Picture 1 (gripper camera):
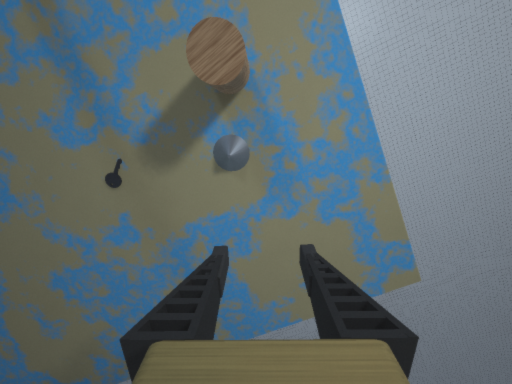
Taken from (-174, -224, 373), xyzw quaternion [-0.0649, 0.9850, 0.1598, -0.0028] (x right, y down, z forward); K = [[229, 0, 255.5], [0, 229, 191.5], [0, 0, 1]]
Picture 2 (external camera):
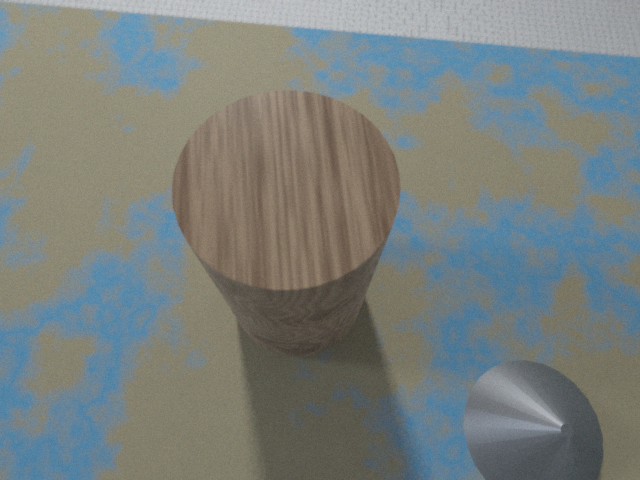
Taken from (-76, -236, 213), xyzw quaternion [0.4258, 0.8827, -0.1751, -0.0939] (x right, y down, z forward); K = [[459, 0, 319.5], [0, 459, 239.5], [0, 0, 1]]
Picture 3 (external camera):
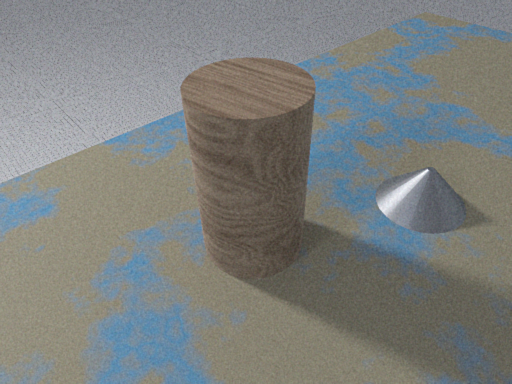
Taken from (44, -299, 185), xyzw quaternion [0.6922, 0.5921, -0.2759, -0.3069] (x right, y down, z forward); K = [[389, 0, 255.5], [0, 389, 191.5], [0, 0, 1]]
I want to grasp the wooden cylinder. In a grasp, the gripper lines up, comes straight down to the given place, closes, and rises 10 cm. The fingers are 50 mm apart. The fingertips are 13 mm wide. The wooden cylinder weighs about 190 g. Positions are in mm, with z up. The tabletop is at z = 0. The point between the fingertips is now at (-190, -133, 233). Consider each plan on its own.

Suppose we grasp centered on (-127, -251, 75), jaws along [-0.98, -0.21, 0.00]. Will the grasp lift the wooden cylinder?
No.

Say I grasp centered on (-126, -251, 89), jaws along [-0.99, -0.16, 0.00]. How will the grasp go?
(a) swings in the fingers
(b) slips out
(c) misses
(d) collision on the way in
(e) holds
b

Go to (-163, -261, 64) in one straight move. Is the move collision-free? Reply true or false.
false

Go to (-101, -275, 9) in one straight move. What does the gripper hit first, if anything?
The wooden cylinder
